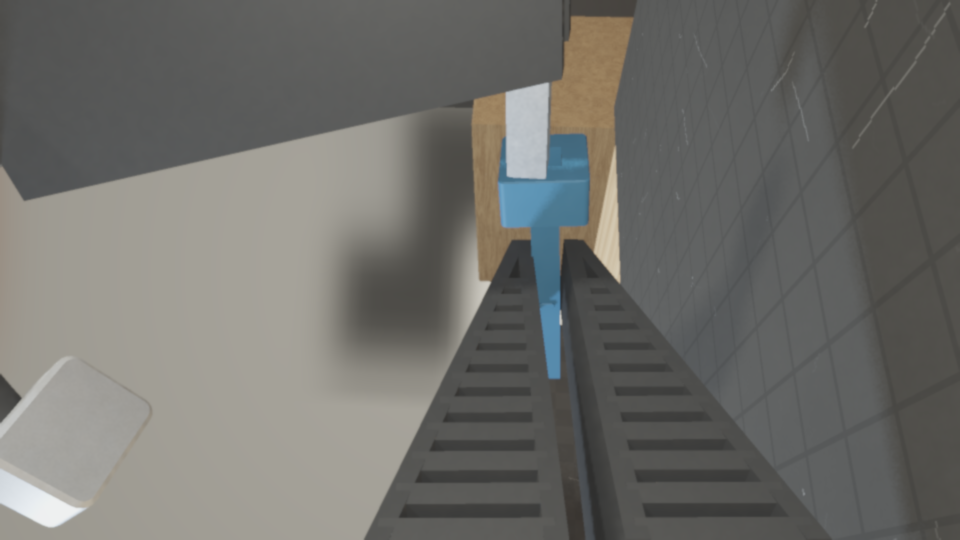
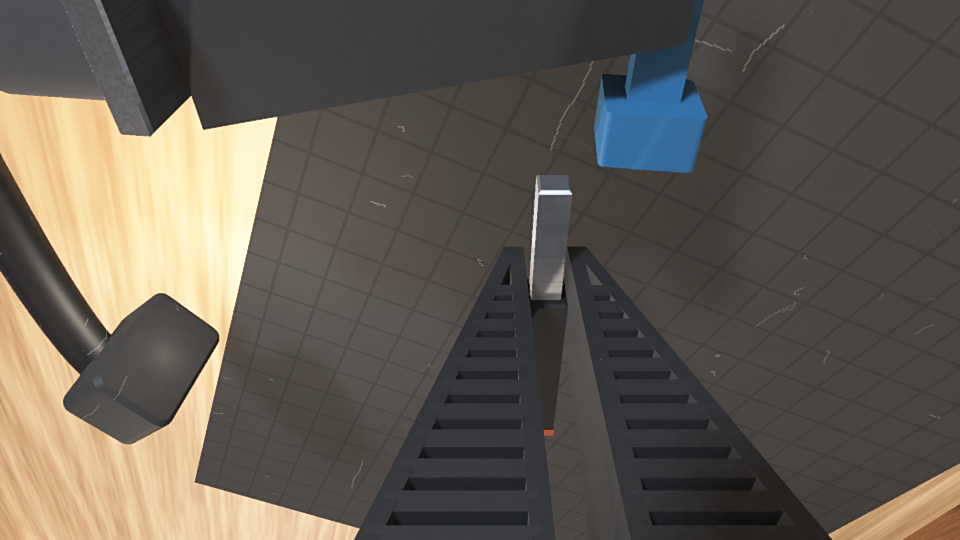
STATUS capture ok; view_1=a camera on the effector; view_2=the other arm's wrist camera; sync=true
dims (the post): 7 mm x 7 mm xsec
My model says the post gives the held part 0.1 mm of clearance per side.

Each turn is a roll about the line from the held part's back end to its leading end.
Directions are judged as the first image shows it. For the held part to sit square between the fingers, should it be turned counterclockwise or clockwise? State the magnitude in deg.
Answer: Counterclockwise, 4 deg
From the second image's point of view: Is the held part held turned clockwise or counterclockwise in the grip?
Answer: Counterclockwise
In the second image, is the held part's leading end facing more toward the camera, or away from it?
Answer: Away
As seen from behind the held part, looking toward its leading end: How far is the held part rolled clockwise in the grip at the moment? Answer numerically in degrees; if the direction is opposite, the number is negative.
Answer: -4
